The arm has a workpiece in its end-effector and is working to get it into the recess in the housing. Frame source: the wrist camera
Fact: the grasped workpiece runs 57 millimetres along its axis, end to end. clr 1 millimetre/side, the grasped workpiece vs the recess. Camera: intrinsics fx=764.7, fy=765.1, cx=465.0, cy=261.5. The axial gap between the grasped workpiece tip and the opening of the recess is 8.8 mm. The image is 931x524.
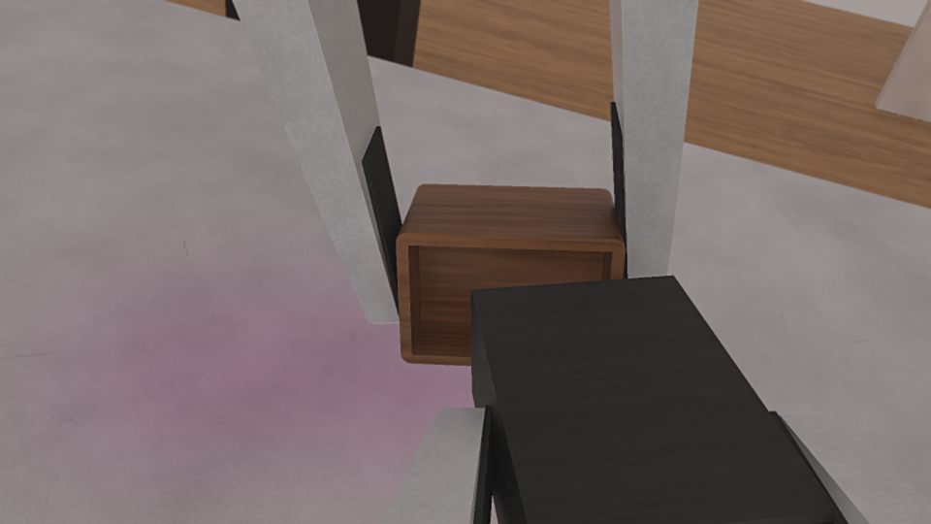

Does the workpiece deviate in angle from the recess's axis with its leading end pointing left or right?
Left
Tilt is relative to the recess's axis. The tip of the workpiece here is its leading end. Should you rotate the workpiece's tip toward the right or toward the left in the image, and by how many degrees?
Toward the right, 11°
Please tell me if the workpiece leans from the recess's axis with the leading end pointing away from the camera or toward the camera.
Toward
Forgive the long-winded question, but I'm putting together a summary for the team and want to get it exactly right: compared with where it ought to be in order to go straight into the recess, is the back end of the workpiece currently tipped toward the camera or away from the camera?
Away
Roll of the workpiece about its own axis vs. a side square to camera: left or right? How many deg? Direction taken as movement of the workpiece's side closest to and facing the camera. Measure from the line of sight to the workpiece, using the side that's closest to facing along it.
Right, 21°
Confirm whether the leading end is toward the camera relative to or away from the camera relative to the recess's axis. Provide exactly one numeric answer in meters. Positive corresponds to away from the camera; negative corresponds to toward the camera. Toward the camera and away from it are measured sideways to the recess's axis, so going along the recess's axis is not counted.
+0.0009
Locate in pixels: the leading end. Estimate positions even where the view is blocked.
(569, 332)
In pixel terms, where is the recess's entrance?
(507, 305)
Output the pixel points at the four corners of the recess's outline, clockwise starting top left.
(408, 245), (612, 251), (602, 363), (411, 354)
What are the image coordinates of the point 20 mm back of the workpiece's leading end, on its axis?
(597, 401)
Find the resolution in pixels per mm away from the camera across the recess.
4.4
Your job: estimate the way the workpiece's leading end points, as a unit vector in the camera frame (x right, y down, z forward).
[-0.12, -0.49, 0.86]
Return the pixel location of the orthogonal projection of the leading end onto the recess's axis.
(506, 328)
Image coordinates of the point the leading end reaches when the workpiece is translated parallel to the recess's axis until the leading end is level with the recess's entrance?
(567, 309)
